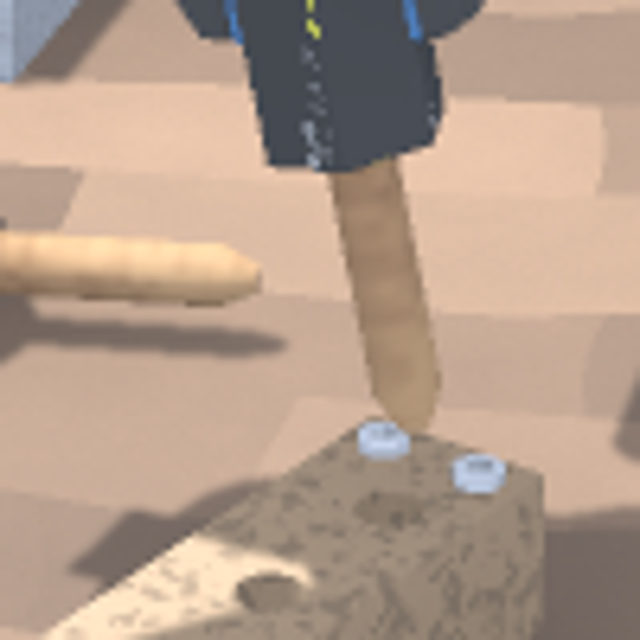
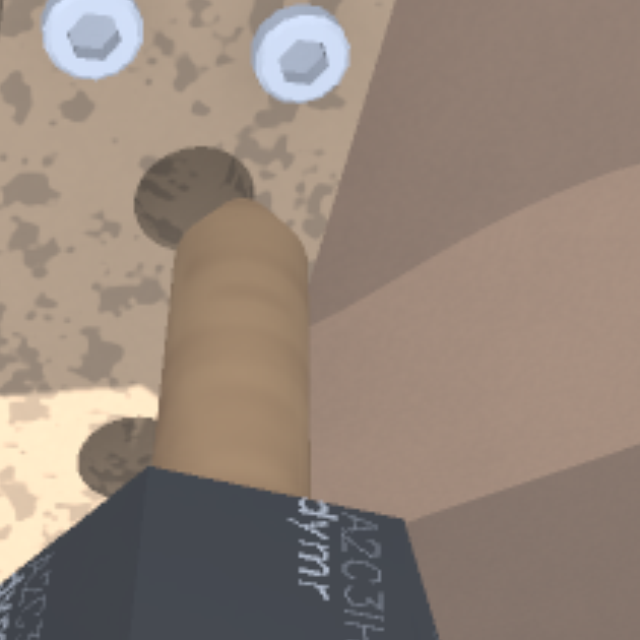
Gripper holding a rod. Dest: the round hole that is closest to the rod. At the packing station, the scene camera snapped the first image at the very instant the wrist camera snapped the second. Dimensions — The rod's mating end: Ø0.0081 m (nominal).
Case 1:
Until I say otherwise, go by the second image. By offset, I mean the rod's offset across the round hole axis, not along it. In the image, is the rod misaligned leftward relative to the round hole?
No
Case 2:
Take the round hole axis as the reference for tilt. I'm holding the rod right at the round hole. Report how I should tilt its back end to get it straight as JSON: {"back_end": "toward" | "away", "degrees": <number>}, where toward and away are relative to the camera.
{"back_end": "away", "degrees": 5}
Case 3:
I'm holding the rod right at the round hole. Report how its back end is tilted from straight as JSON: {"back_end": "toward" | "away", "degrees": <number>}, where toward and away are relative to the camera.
{"back_end": "toward", "degrees": 5}
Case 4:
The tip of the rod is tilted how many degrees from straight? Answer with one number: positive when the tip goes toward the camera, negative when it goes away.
-5°
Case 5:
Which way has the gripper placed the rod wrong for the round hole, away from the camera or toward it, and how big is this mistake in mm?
Toward the camera, 3.3 mm.
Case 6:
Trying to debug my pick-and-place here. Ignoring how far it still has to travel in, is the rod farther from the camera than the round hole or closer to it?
Closer
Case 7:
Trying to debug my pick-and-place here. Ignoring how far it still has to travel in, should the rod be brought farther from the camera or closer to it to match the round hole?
Farther
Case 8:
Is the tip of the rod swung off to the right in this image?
Yes.
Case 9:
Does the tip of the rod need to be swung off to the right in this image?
No.
